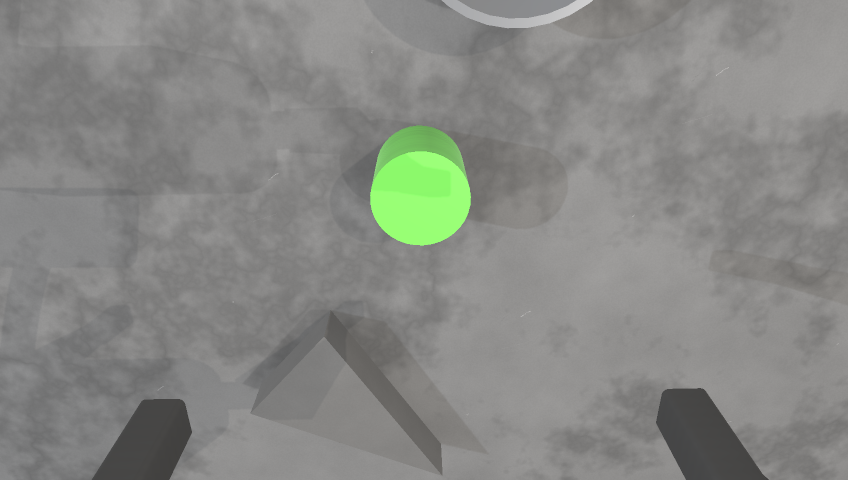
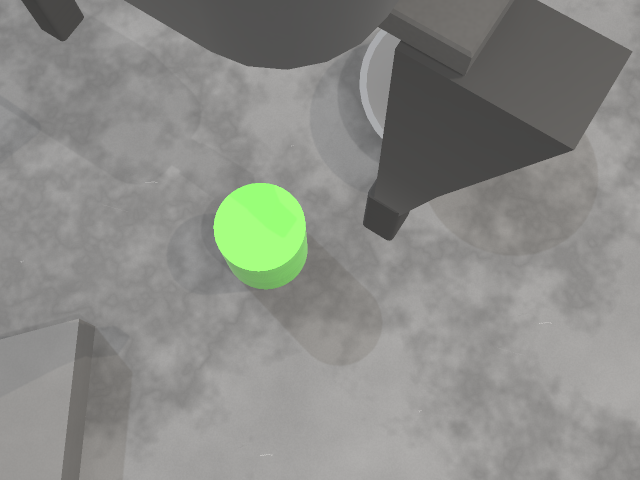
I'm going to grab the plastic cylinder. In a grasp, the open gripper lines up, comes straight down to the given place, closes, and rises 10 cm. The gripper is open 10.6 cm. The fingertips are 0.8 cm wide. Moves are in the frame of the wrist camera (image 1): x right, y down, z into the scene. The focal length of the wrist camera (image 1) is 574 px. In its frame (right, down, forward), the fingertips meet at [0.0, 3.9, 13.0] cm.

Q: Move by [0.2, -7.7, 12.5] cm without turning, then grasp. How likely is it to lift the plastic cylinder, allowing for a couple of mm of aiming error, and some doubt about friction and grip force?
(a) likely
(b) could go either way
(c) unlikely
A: b
